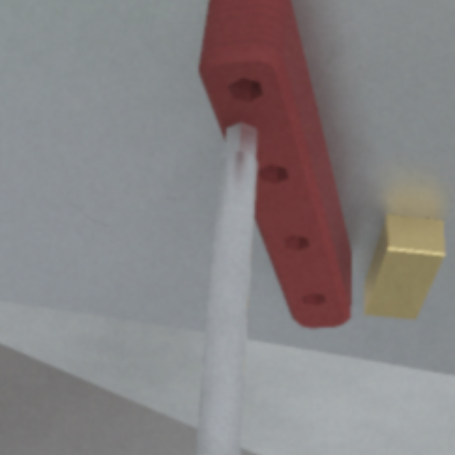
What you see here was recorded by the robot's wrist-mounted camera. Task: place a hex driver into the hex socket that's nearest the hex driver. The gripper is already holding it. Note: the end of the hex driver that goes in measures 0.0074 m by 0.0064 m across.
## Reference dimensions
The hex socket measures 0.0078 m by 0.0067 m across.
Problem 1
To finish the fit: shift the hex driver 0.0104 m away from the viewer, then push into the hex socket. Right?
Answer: No. That move goes the wrong way. Tilt the hex driver's rear end 9° away from the viewer, pivoting on its tip. Roll it 10° anticlockwise, as seen from its rear end. Shift the hex driver 0.0104 m toward the viewer. Then guide it straight in.
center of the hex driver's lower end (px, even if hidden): (242, 133)
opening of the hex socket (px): (245, 90)
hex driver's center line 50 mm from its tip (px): (227, 314)
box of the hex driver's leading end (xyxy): [229, 123, 255, 144]
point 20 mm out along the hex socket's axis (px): (238, 163)
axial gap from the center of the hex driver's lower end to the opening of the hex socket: 0.0035 m
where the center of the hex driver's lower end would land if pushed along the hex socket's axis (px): (243, 121)
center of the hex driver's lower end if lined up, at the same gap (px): (244, 102)
